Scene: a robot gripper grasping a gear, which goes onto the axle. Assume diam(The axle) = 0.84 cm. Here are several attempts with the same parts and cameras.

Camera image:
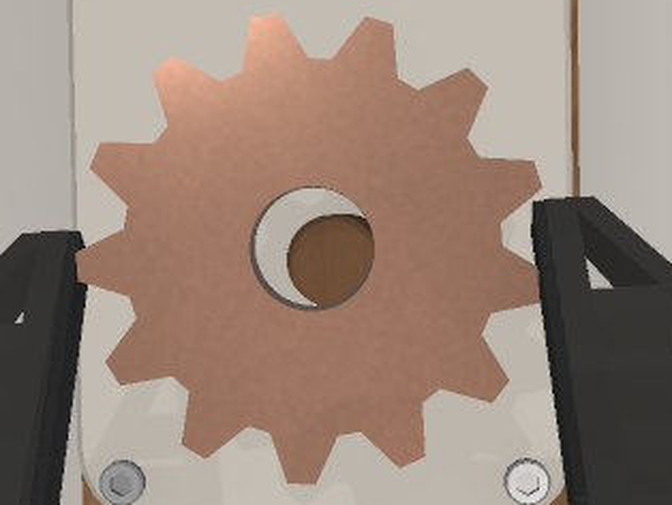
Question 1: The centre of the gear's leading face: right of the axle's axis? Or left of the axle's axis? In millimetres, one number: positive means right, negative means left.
-1.2

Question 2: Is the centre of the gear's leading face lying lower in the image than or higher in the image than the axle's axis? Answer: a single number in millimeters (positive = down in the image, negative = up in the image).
-1.5

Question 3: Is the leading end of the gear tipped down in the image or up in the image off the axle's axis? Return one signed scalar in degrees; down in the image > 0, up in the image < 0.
0
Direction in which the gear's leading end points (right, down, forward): [0.03, -0.03, 1.00]

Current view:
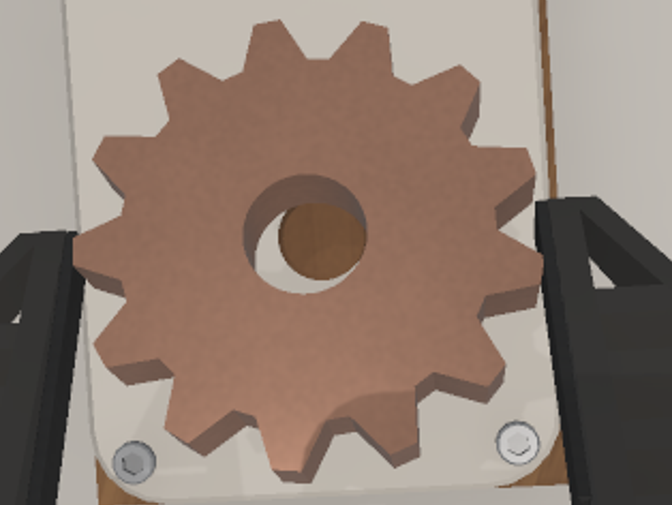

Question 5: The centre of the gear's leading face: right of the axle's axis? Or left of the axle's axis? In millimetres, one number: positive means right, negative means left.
0.4

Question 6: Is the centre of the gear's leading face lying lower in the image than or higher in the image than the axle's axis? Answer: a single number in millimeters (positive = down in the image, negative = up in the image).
1.6

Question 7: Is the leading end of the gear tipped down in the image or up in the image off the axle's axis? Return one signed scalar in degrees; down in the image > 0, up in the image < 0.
18
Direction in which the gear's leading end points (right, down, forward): [0.11, 0.29, 0.95]

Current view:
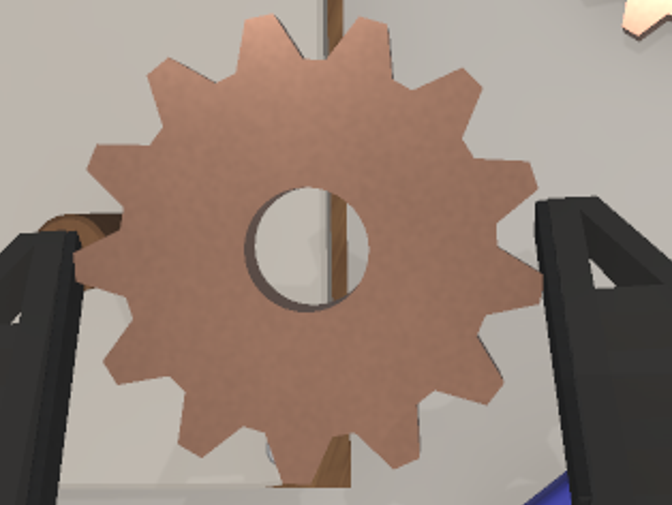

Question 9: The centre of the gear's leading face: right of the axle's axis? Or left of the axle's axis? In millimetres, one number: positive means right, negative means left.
27.8

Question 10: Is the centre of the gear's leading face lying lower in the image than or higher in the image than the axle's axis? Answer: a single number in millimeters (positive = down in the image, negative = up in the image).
-1.7

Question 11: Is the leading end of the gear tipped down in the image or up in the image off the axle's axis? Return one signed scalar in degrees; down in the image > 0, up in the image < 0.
-1
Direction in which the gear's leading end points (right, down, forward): [0.09, -0.05, 0.99]
